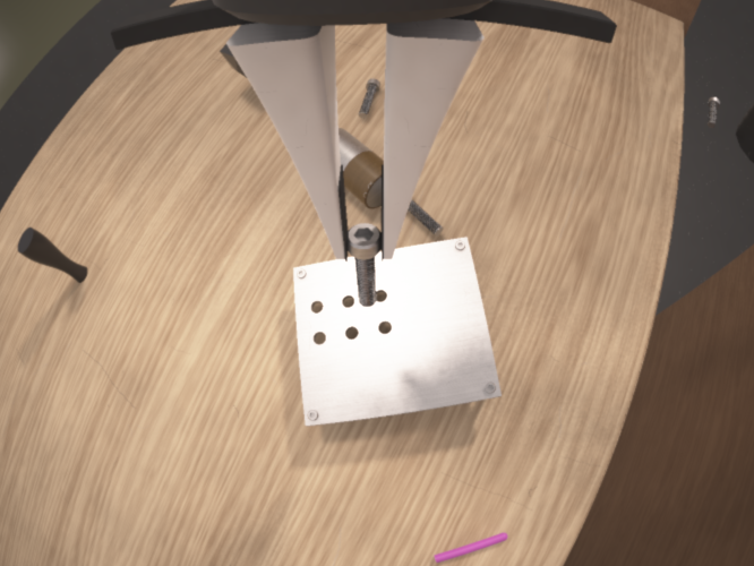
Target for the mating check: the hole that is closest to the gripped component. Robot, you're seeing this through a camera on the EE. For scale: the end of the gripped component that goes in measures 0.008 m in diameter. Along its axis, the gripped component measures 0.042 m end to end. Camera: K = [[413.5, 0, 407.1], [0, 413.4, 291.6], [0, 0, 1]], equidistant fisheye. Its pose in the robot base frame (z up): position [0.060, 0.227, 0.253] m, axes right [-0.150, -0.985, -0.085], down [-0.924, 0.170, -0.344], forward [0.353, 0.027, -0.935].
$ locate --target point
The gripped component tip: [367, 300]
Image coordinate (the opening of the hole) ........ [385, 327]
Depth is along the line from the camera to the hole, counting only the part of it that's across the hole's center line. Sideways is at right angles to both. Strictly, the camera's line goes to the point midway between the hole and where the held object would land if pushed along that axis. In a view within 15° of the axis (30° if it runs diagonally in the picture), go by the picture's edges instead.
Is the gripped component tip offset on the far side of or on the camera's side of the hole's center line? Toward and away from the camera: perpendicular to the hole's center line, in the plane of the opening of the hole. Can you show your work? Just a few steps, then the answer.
Tip at [367, 300], hole at [385, 327]
Gap along the axis ≈ 61.3 mm
Pushed straight in, it lands at [386, 335]
Its miss has a component of 7.3 px towards the camera
Scale that way ≈ 1.67 px/mm
Offset = 7.3 / 1.67 = 4.4 mm
Final answer: camera's side
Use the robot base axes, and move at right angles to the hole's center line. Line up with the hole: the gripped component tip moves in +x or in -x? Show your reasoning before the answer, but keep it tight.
Move right ≈ 1.4 mm, along [0.33, -0.94, 0.00]
Move away from the camera ≈ 4.4 mm, along [0.94, 0.33, 0.00]
x: 1.4 × 0.33 + 4.4 × 0.94 = 4.6 mm
Final answer: +x
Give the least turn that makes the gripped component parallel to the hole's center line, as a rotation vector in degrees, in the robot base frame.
[-10, -13, 0]
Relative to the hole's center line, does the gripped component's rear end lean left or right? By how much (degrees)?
right, 13°
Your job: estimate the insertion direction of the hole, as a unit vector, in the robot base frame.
[0.00, 0.00, -1.00]
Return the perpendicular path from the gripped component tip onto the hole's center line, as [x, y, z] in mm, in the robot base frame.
[4.6, 0.1, 0.0]
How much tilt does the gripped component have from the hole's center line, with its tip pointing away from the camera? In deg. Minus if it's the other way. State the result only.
-9
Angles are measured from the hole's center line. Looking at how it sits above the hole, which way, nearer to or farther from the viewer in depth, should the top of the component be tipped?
Toward the viewer
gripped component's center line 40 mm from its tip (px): [363, 238]
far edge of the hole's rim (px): [381, 321]
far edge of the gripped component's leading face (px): [363, 293]
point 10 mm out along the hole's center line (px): [382, 322]
